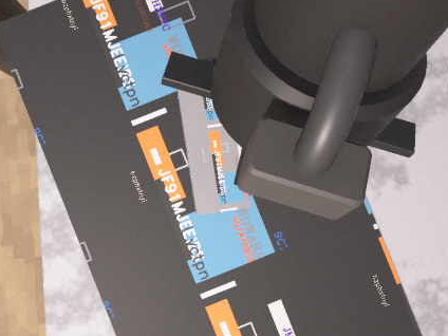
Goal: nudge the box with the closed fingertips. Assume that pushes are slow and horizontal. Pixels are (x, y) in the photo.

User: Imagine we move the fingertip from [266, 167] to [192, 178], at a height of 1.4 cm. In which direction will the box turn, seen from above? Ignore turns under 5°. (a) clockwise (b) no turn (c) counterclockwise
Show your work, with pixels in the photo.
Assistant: In the photo, it goes mostly left.
The center of mass is at [212, 148].
The push's line passes below the center of mass.
Pushing left, below the center of mass, turns it clockwise.
Answer: a
